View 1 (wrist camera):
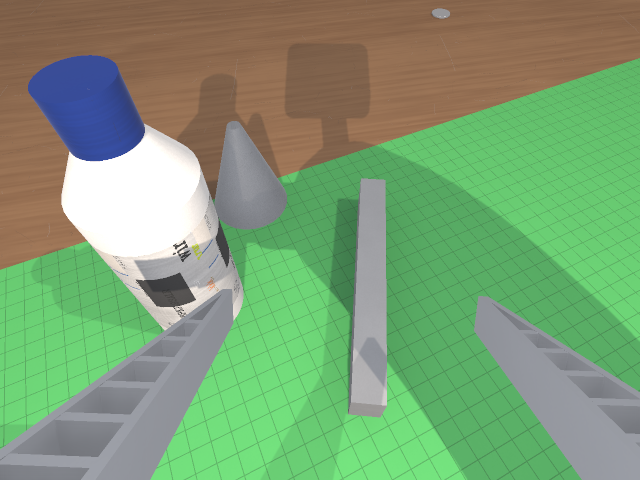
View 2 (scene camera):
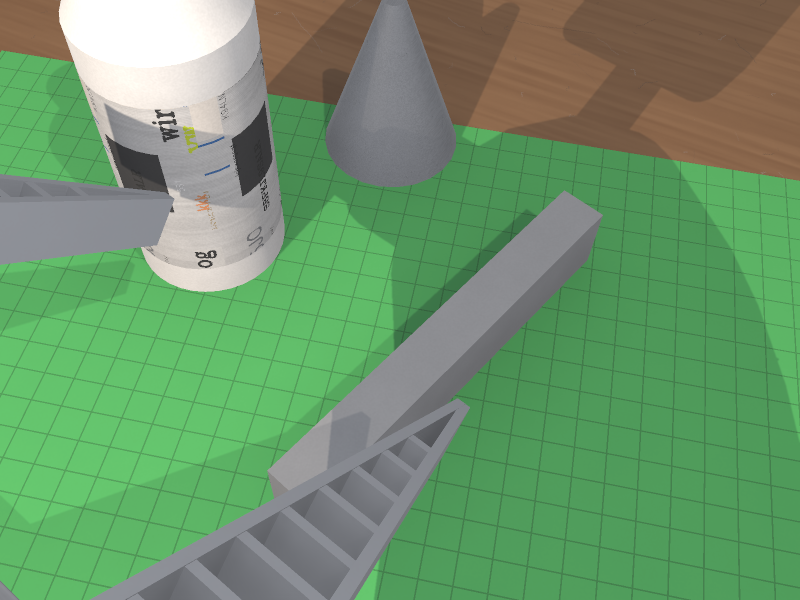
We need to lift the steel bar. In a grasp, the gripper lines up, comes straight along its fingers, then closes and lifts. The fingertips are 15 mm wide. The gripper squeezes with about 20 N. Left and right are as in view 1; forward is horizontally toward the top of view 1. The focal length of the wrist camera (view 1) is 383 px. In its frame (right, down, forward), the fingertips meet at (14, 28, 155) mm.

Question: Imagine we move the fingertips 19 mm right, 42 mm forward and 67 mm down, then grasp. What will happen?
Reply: It's held firmly, and lifts cleanly.

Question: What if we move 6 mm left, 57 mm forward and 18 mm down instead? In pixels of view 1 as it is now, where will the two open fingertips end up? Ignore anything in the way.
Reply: (241, 223) and (427, 227)

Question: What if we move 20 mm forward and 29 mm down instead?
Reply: (249, 295) and (447, 300)

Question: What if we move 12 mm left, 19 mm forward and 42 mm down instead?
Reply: (229, 308) and (417, 313)

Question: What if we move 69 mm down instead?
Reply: (256, 361) and (435, 367)

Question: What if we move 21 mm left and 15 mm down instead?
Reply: (191, 321) and (416, 328)

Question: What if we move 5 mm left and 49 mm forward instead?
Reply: (236, 212) and (441, 217)

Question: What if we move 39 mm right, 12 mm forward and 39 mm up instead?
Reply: (330, 222) and (622, 229)

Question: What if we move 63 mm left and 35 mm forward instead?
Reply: (106, 236) and (318, 242)
